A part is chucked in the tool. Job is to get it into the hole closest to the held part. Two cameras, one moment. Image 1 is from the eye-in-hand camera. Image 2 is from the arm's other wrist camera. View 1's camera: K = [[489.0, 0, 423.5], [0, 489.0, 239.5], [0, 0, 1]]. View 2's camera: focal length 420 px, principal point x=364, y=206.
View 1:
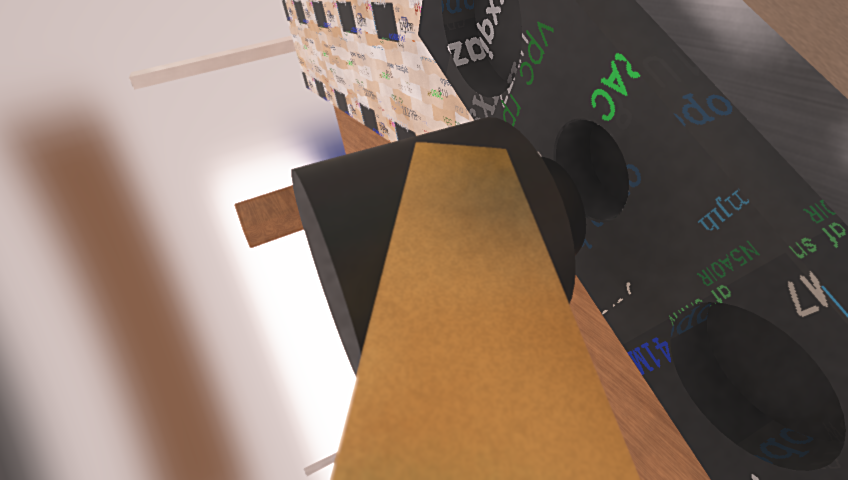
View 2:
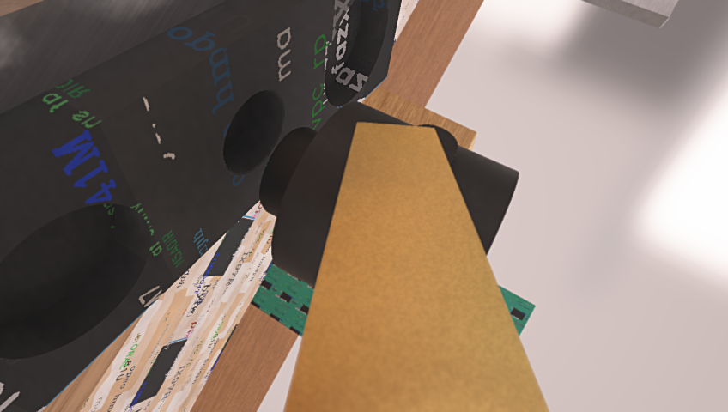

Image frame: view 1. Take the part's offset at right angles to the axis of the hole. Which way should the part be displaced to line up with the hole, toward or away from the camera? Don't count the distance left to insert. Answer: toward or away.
away

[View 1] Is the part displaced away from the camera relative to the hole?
No

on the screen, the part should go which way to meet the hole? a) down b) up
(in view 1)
b

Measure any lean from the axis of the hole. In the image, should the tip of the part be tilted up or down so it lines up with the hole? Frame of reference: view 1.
up
